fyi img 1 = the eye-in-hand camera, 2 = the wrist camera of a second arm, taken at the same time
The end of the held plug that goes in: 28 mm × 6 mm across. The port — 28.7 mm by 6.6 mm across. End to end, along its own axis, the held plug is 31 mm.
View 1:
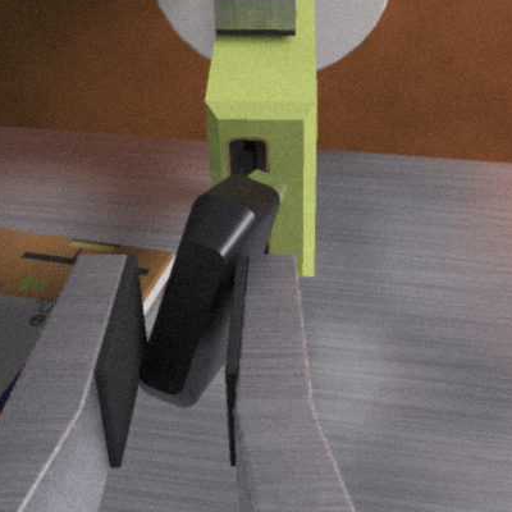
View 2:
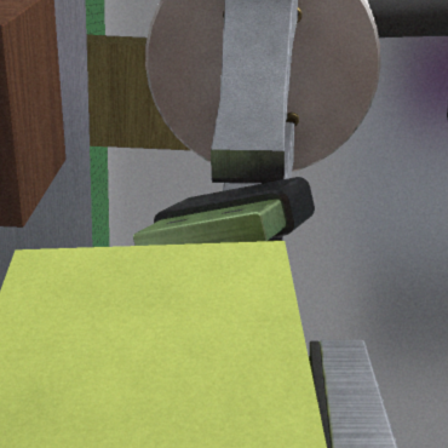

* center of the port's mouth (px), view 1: (249, 202)
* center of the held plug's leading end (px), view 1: (244, 252)
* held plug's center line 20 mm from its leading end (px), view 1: (207, 291)
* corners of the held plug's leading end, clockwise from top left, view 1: (254, 167), (289, 181), (235, 333), (203, 320)
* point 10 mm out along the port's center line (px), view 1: (247, 237)
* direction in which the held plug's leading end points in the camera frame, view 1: [0.16, -0.21, 0.96]
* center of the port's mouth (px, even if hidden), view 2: (157, 303)
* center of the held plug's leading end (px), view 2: (197, 238)
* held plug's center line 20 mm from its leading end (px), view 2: (236, 213)
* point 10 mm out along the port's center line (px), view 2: (159, 272)
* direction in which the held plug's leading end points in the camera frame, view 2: [-0.36, 0.32, -0.88]
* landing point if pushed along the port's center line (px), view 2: (198, 299)
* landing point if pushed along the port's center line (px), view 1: (250, 173)
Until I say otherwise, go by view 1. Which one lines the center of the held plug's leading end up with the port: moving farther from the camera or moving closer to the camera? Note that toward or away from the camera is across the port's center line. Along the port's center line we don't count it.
farther
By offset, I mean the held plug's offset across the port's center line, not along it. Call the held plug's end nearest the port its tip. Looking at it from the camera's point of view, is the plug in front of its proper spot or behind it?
front
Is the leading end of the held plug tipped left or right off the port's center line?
right
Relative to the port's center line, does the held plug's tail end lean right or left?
left
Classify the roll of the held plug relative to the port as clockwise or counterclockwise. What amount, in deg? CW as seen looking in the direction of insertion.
16 degrees clockwise
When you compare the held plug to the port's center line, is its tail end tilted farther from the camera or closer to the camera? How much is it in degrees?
24 degrees closer
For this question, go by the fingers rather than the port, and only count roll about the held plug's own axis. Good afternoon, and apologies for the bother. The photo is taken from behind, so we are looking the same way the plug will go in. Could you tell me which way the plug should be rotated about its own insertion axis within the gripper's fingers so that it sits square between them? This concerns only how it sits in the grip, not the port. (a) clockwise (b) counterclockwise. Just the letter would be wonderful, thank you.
b
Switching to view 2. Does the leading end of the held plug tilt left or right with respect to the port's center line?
left
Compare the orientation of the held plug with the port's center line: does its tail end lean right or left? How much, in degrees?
26 degrees right
